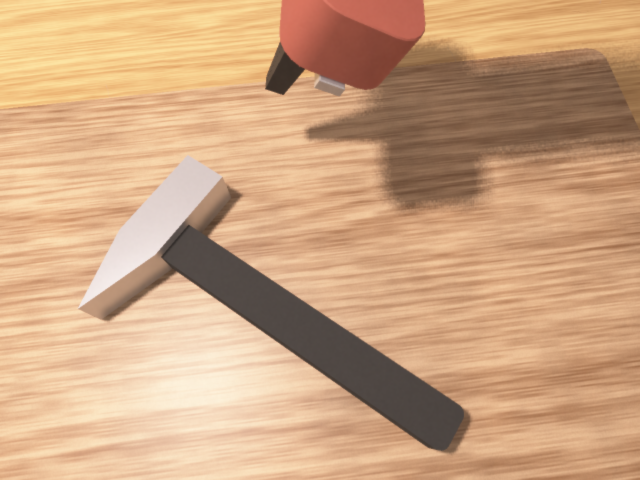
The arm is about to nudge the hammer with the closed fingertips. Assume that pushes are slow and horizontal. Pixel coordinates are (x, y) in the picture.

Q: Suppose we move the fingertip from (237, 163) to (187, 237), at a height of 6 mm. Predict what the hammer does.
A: It slides along with almost no turn.
